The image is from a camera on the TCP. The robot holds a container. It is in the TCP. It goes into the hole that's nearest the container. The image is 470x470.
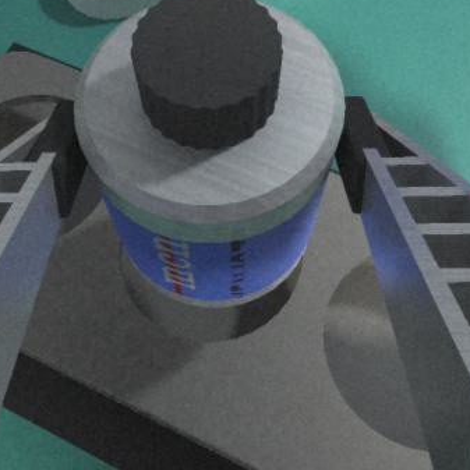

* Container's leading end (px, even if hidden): (215, 214)
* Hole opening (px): (210, 247)
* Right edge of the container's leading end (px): (301, 208)
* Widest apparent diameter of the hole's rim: 183 px
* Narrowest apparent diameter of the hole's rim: 175 px
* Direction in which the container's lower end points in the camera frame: [0.00, 0.49, 0.87]
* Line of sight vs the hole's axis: 19.5 degrees
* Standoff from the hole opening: 23.0 mm
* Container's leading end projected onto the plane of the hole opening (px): (217, 247)
